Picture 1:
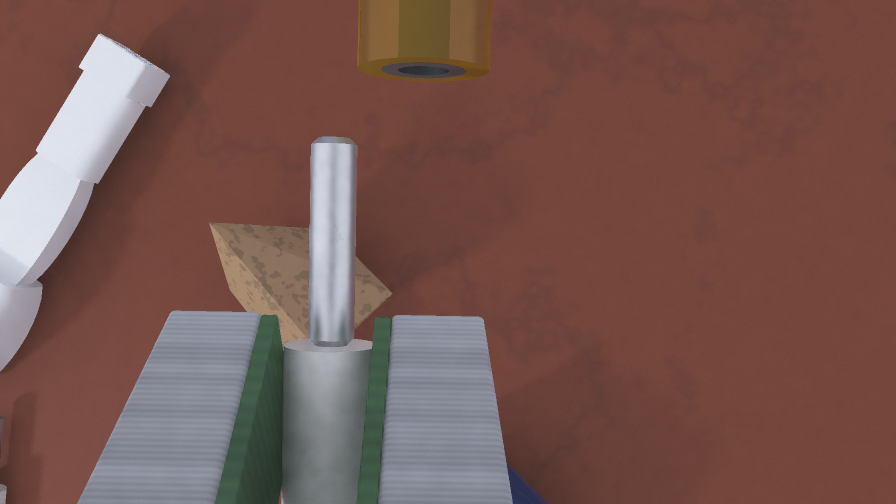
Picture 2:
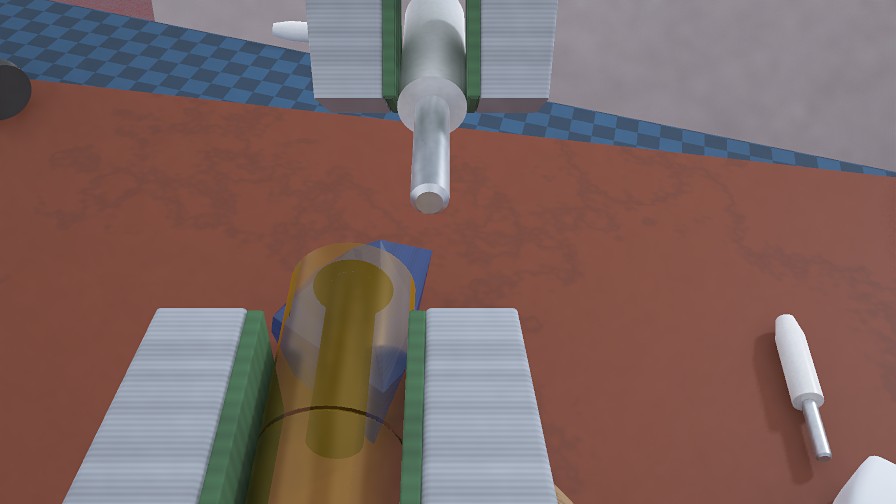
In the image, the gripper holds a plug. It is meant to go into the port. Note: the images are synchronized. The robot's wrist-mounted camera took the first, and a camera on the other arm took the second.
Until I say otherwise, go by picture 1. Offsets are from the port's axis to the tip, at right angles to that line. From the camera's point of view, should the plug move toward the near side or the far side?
Toward the far side.

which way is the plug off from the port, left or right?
left
